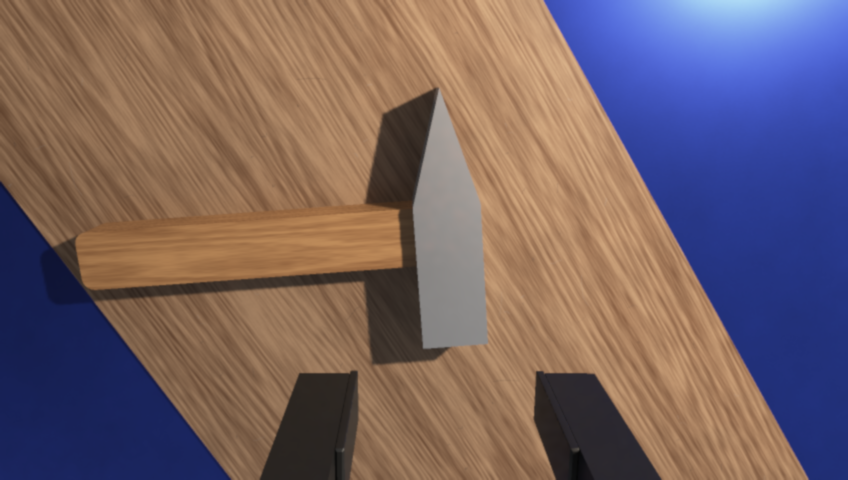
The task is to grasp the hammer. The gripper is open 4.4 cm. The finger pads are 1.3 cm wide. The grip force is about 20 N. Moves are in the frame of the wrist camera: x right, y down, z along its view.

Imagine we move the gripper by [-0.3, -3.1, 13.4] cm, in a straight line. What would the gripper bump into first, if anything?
Nothing

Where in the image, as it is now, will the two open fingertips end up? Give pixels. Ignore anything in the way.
[380, 257] and [479, 258]

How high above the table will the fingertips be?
3.7 cm
